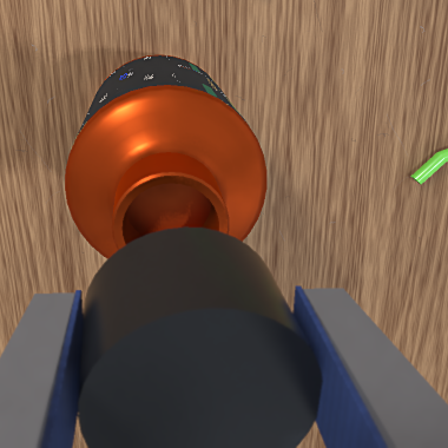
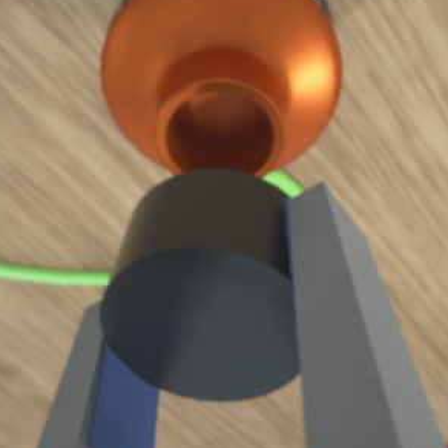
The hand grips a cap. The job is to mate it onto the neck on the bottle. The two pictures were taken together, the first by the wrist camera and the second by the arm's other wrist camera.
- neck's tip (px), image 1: [170, 228]
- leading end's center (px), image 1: [180, 310]
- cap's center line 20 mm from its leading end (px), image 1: [199, 395]
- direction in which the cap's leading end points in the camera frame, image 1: [-0.08, -0.38, 0.92]
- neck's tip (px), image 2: [219, 139]
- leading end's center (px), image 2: [221, 247]
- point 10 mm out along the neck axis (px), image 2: [219, 163]
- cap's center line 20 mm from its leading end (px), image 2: [209, 321]
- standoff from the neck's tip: 38.1 mm
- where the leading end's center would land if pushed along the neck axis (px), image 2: [223, 144]
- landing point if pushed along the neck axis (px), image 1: [170, 223]
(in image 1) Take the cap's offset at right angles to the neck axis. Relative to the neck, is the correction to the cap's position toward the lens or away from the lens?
Away from the lens
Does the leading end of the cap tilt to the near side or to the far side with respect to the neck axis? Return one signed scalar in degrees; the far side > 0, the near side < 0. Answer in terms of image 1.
-4
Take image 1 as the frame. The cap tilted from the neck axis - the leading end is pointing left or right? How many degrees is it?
left, 4°
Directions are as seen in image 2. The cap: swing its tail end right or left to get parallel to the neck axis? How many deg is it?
right, 6°
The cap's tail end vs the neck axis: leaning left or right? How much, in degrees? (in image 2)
left, 6°
